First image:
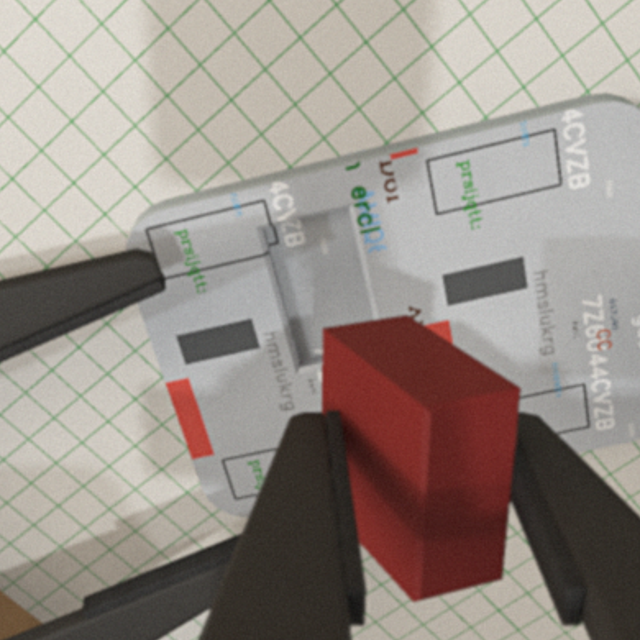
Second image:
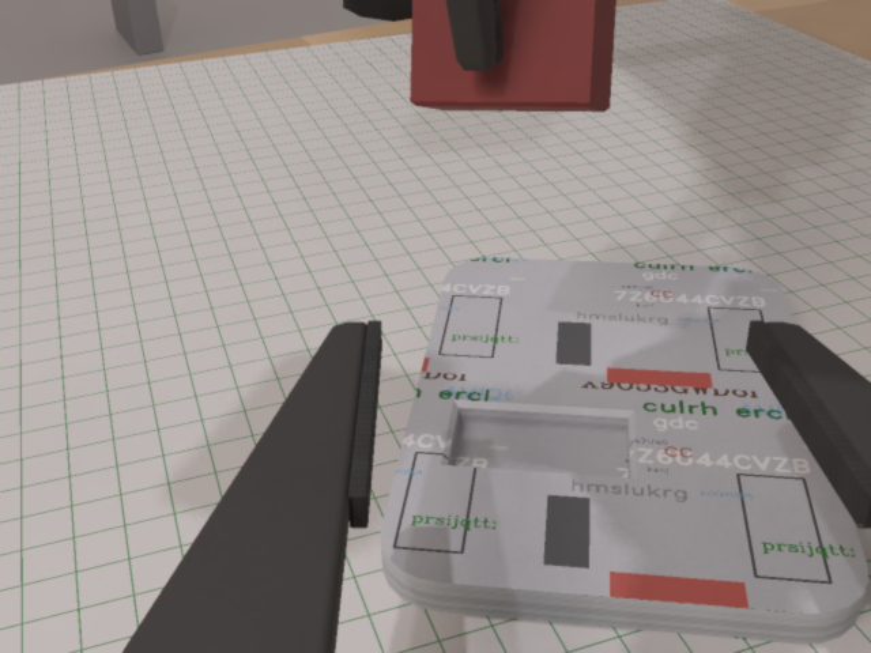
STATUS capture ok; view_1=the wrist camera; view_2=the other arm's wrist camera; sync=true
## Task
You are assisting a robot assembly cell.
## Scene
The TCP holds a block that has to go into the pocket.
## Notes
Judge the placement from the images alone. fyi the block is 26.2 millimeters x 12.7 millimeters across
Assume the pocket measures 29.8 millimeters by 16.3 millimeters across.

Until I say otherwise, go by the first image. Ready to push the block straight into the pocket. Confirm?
Not yet. Tilt the block's tail end 23° left and 3° away from the camera, pivoting on its leading end. Twist it 14° counterclockwise, as seen from its tail end. Shift the block 4.1 mm left and 6.9 mm away from the camera. Then guide it straight in.
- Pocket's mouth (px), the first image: (323, 293)
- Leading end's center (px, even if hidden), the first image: (361, 408)
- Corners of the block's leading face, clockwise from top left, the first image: (324, 330), (400, 318), (394, 478), (323, 494)
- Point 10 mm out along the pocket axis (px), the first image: (325, 315)
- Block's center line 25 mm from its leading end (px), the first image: (453, 487)
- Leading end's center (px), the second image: (510, 109)
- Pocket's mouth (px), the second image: (540, 436)
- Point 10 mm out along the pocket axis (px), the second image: (542, 388)
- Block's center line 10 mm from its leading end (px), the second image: (513, 37)
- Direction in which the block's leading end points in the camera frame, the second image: [-0.03, 0.98, 0.17]
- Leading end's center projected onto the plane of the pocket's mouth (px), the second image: (505, 417)
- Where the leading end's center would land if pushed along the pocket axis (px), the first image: (341, 256)

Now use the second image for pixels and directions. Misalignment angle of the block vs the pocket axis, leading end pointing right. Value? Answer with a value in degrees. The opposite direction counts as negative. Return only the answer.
-1

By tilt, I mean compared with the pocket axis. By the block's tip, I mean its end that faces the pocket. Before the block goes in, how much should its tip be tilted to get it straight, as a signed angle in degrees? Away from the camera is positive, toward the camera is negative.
+23°
